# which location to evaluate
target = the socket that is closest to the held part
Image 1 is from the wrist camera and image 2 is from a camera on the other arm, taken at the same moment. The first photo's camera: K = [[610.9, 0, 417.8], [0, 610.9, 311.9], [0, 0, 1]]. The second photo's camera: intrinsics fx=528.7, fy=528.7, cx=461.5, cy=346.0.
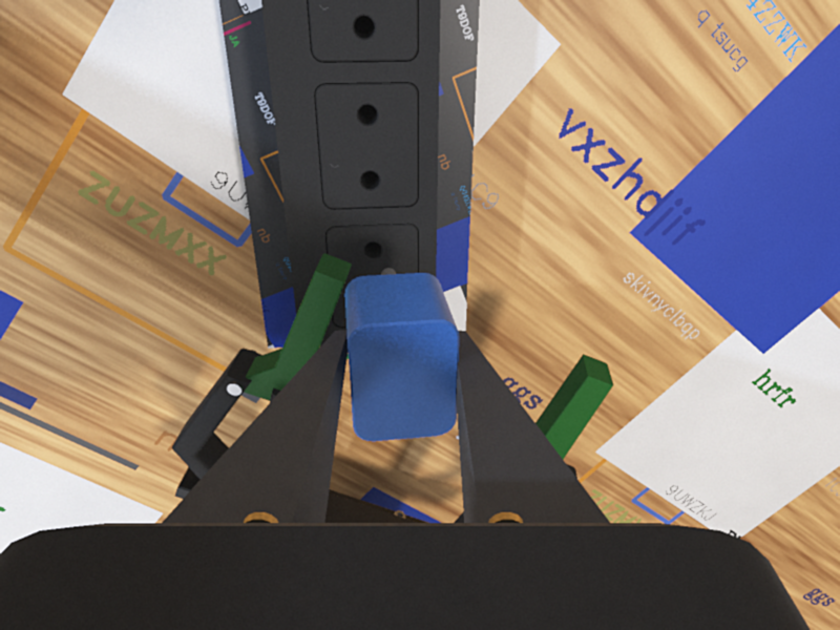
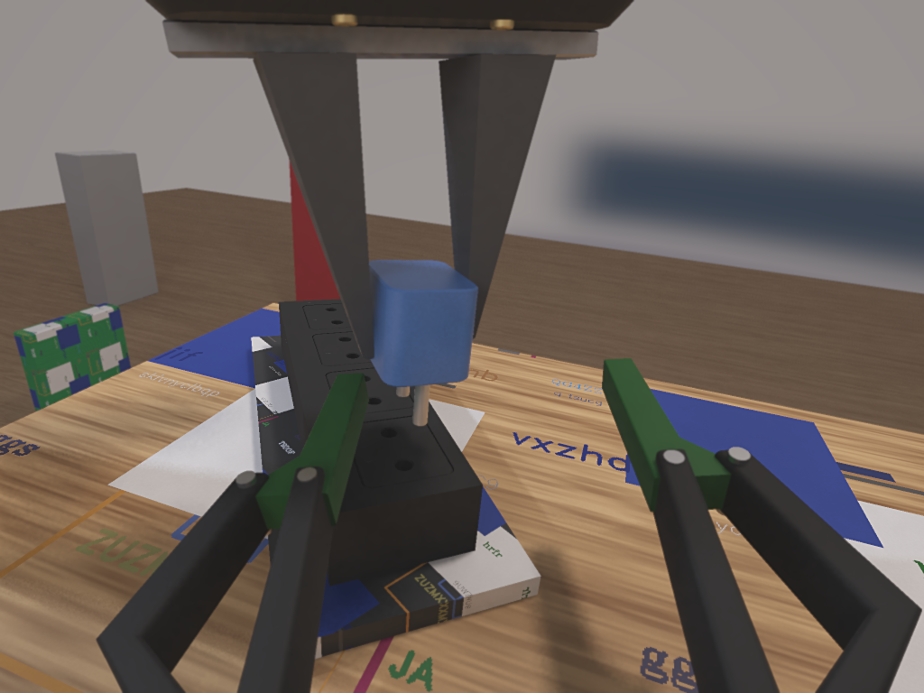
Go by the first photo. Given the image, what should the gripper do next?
Shift the held part 3.9 mm to the left and 1.6 mm nearer to the camera. Then slide it straight in.
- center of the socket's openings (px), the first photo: [374, 277]
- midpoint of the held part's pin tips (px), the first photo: [389, 302]
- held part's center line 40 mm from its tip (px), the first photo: [403, 374]
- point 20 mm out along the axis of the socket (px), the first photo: [376, 307]
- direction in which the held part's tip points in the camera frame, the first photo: [-0.13, -0.46, 0.88]
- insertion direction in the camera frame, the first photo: [-0.10, -0.48, 0.87]
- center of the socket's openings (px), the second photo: [396, 447]
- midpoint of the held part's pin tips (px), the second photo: [410, 408]
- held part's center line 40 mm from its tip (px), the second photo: [418, 287]
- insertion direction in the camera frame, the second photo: [-0.08, 0.91, 0.40]
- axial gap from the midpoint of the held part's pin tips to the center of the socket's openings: 15.1 mm
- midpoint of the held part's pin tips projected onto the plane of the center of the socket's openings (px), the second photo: [409, 448]
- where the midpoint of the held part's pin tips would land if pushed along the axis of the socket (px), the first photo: [386, 280]
